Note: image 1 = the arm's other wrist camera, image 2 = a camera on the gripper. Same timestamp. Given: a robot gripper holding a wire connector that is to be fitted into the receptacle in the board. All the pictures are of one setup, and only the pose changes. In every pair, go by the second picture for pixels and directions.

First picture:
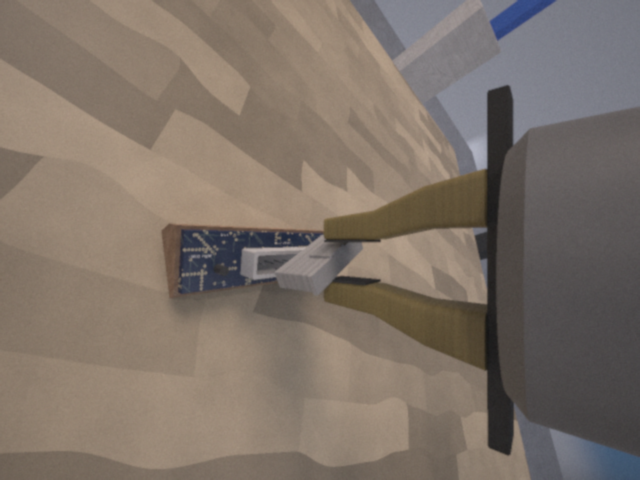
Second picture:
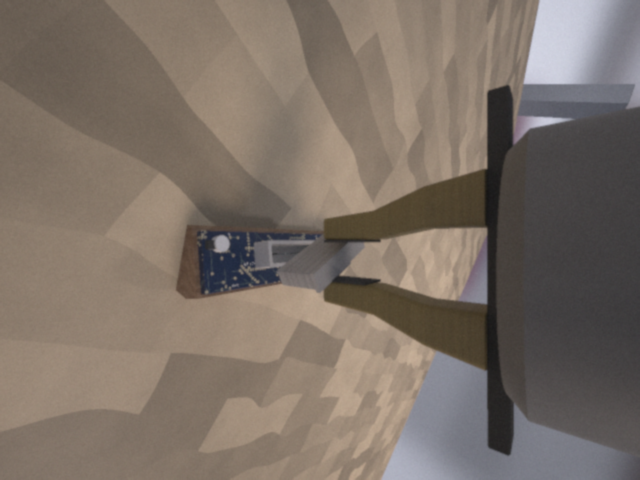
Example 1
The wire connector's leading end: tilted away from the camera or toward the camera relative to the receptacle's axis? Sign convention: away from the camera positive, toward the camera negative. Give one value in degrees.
3
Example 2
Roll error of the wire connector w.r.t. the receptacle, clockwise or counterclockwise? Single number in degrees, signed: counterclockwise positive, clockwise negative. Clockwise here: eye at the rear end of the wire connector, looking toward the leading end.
26
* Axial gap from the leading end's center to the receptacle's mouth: 0.006 m

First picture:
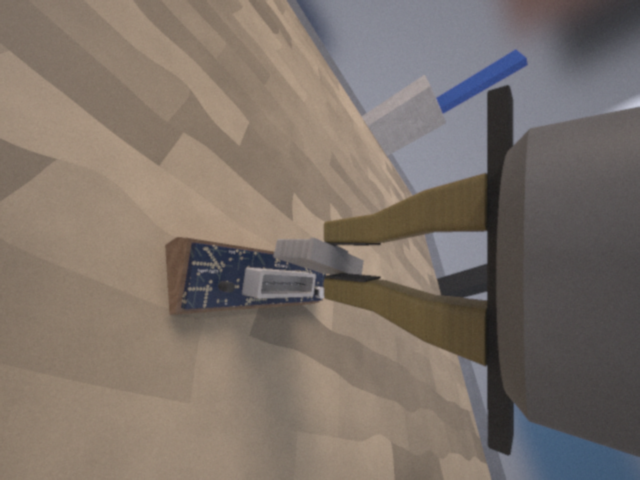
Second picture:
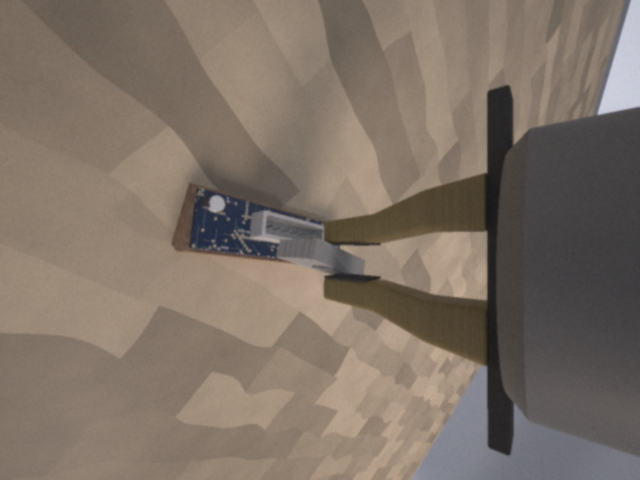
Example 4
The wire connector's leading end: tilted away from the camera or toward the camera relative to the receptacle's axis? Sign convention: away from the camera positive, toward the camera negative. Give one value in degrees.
-4
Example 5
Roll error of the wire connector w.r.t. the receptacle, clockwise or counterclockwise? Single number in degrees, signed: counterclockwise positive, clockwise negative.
-8
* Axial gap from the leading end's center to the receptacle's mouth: 0.007 m

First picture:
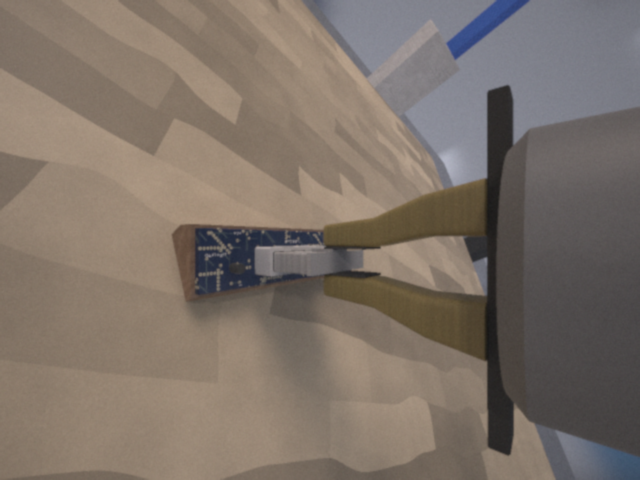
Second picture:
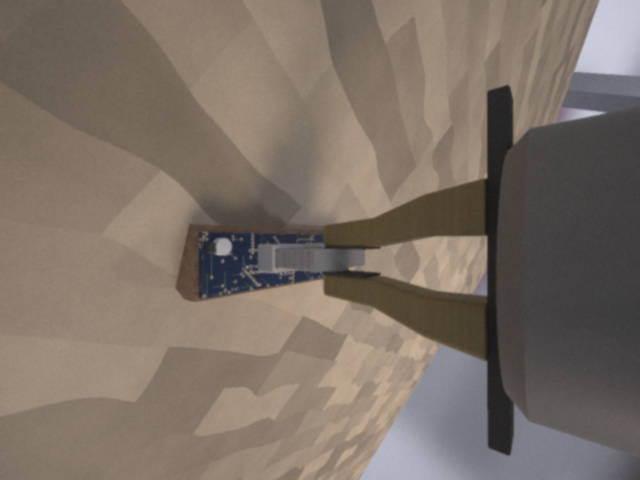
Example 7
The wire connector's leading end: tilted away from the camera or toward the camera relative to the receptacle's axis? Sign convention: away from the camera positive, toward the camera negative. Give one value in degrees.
0
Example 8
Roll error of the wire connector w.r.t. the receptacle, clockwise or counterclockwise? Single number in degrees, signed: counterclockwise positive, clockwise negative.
0
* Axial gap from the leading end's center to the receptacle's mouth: 0.000 m

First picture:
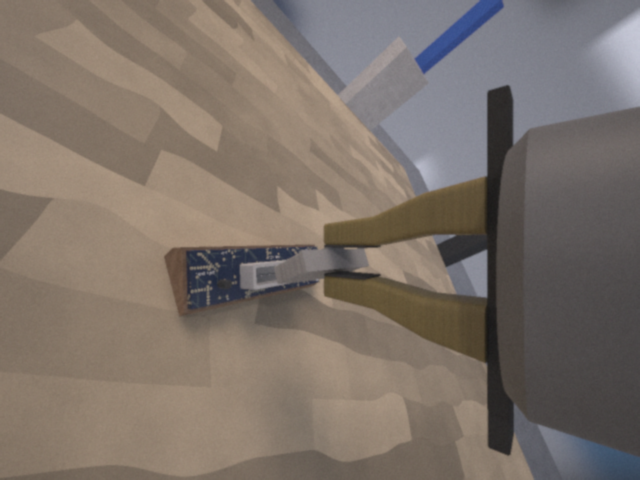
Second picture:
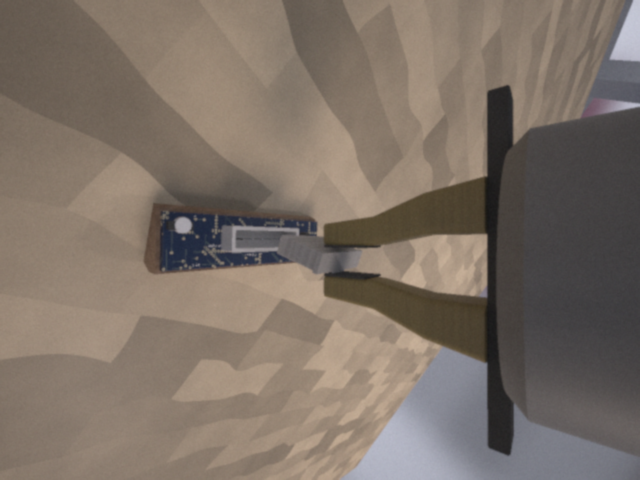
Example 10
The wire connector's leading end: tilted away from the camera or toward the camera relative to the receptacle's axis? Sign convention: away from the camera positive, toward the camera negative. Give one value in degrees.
-12
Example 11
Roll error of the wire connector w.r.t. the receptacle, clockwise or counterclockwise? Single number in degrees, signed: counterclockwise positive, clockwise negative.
-3
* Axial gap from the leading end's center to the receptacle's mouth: 0.021 m

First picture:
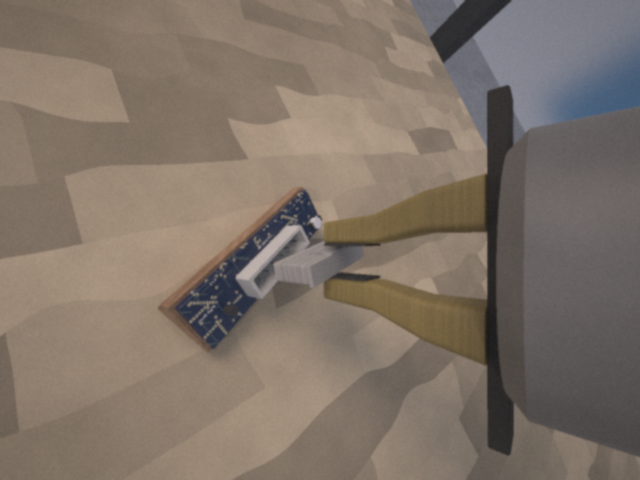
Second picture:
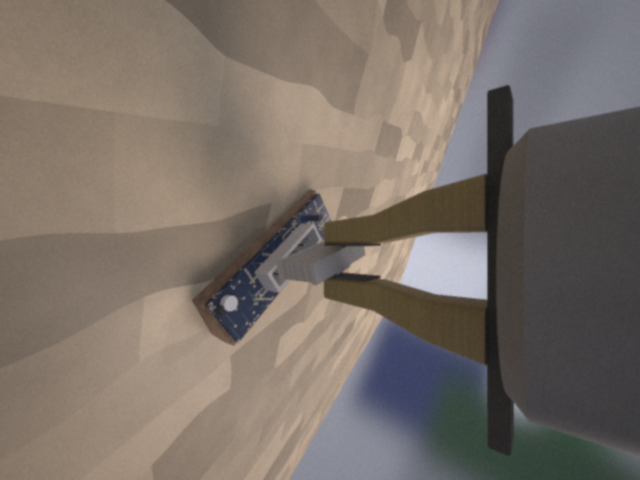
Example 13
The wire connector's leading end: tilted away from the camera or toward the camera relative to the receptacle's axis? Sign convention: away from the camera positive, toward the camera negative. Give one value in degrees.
0
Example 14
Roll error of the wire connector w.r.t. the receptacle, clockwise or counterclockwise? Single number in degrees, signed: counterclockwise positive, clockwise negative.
-22
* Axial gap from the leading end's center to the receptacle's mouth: 0.010 m
